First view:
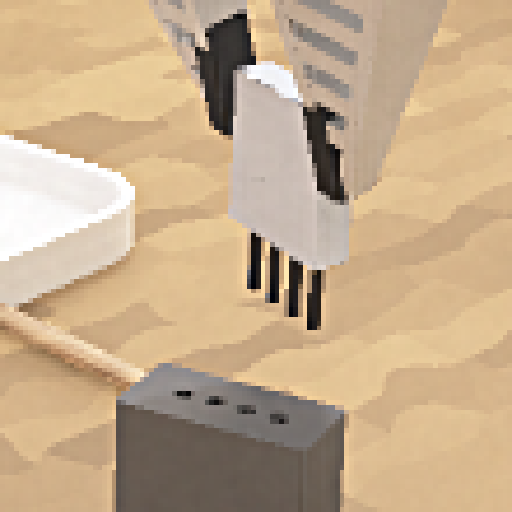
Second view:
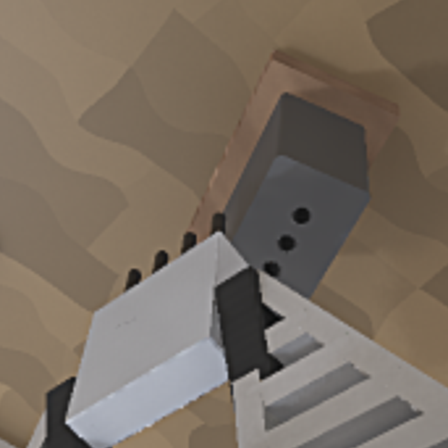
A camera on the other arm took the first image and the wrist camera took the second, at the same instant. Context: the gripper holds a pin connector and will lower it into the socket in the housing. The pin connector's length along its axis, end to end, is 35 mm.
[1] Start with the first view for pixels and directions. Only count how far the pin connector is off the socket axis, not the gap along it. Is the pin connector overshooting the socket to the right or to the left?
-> right
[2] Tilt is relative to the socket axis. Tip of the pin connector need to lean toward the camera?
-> Yes
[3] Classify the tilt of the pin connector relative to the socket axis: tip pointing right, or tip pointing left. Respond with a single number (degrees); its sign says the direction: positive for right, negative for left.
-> -1
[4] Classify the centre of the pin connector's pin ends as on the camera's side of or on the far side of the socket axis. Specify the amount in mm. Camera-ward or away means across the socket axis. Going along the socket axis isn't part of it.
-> 14.3 mm to the far side
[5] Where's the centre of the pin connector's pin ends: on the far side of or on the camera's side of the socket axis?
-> Far side
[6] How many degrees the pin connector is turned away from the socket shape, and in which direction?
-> 29° clockwise
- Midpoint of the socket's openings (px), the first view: x=230, y=404
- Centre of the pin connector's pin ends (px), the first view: x=282, y=307
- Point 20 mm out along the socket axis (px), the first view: x=235, y=277
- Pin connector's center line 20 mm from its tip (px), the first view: x=290, y=183
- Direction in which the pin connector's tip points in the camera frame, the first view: [-0.01, 0.91, 0.40]
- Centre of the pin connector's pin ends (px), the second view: x=175, y=247
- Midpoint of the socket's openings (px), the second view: x=278, y=257
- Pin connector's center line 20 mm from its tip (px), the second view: x=162, y=326
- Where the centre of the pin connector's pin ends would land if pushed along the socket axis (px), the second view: x=183, y=215
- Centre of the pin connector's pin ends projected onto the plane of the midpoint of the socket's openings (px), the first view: x=280, y=364
